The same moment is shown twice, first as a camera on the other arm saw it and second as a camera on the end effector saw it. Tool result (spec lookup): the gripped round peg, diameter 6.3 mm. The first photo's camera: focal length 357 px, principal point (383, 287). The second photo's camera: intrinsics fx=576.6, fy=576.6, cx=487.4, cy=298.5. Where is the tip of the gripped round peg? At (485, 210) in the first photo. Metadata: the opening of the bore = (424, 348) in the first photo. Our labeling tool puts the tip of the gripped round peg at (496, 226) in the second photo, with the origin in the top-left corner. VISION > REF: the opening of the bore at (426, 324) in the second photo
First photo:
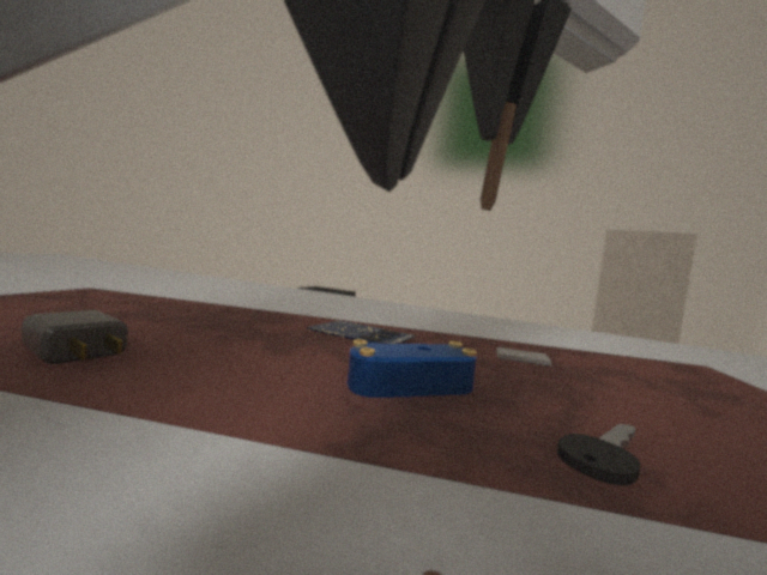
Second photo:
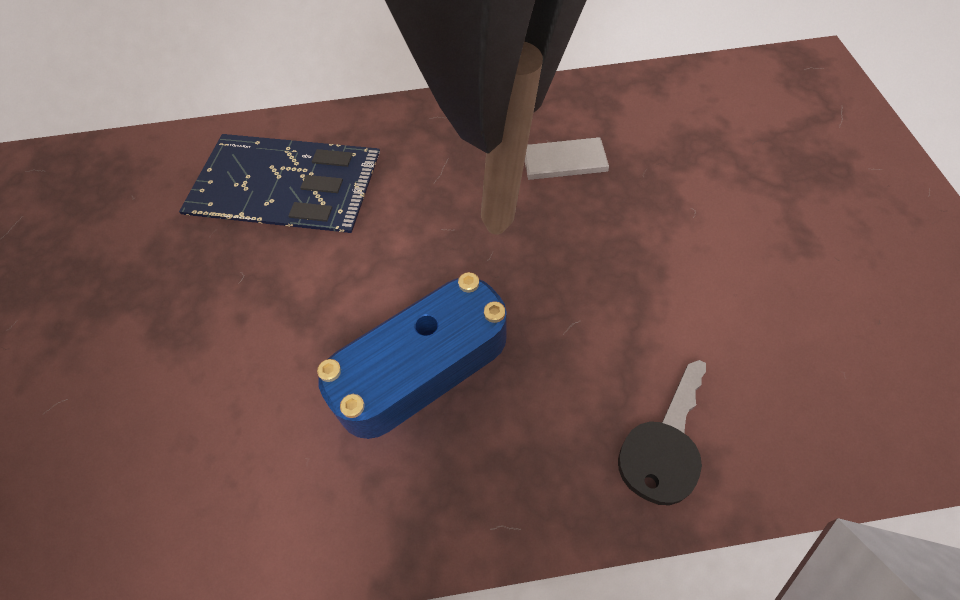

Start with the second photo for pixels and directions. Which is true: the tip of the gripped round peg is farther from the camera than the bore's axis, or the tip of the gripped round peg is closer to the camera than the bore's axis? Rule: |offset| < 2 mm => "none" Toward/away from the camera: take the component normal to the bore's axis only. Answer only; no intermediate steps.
closer
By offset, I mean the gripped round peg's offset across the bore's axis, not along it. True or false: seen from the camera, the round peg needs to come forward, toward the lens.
False
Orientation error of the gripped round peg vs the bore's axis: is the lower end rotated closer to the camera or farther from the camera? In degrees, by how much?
5° farther
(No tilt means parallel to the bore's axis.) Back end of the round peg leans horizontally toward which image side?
Right
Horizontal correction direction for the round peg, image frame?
left
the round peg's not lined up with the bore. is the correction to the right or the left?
to the left
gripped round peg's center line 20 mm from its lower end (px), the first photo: (496, 158)
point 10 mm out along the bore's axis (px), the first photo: (426, 328)
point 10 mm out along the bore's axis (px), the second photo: (422, 308)
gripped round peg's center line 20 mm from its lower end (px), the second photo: (505, 157)
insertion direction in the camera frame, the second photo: [0.03, 0.52, 0.86]
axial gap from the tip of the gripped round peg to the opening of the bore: 64.6 mm
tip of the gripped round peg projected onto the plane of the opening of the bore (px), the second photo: (500, 366)
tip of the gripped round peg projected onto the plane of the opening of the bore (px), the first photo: (467, 364)
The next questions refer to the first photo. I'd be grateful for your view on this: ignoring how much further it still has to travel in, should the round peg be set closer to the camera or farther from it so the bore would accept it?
farther
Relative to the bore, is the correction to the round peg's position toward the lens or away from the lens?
Away from the lens
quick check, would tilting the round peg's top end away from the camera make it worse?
no
